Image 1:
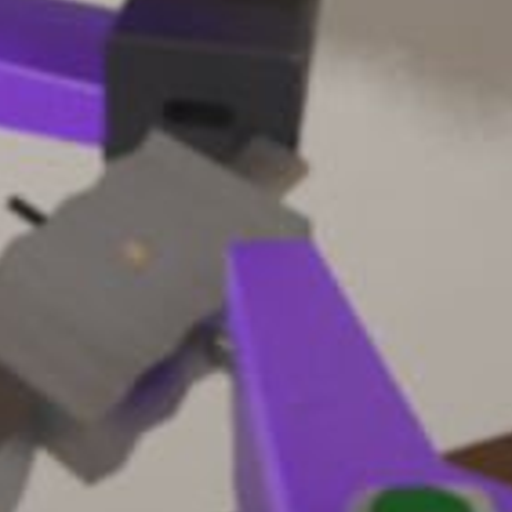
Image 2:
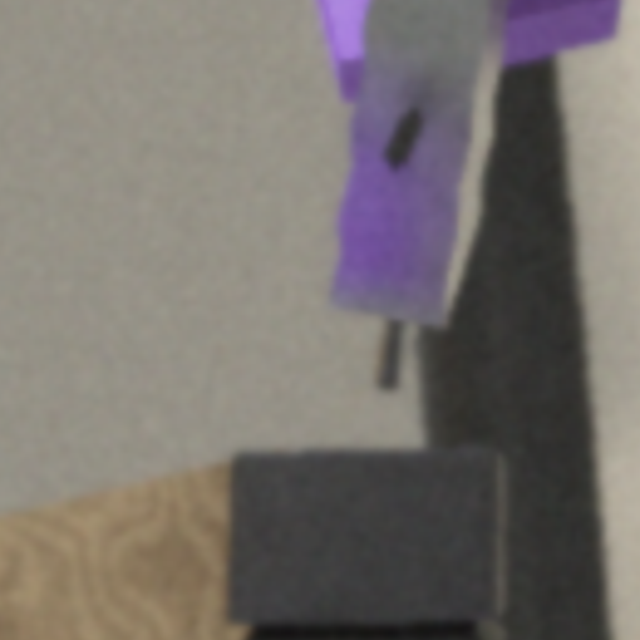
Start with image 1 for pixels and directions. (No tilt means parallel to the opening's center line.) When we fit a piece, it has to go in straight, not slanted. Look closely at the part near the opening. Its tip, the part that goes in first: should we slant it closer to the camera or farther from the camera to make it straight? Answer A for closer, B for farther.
B
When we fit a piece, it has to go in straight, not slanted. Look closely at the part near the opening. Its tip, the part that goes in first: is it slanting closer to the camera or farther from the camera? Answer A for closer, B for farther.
A
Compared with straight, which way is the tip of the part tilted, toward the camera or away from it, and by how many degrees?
Toward the camera, 16°
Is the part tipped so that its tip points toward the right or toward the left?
Its tip points toward the right.
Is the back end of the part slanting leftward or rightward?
It slants leftward.
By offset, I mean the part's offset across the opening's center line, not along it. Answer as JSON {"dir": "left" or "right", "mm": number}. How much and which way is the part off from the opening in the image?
{"dir": "right", "mm": 8.3}
